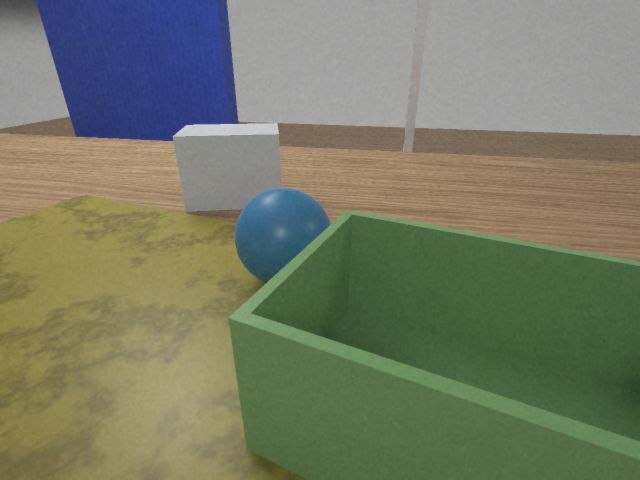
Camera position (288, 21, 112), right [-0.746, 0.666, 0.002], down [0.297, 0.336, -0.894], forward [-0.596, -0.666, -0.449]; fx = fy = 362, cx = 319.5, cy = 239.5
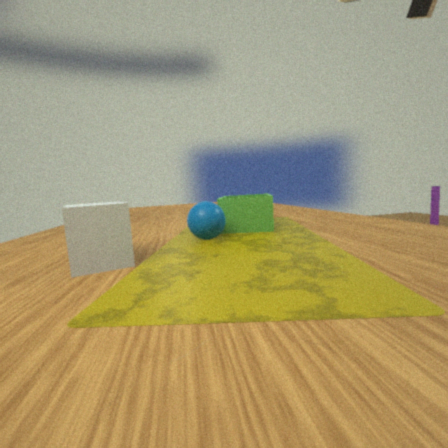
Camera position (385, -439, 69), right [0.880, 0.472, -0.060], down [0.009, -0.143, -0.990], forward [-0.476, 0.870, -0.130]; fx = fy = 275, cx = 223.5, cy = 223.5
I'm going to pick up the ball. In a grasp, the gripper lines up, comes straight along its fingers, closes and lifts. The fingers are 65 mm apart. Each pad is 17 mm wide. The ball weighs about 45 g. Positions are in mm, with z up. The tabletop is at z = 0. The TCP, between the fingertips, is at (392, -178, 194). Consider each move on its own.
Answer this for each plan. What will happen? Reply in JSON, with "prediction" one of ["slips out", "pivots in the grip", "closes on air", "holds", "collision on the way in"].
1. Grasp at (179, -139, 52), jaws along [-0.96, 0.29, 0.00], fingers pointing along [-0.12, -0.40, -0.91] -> {"prediction": "slips out"}
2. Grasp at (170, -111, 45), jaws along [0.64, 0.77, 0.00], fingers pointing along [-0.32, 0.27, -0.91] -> {"prediction": "collision on the way in"}
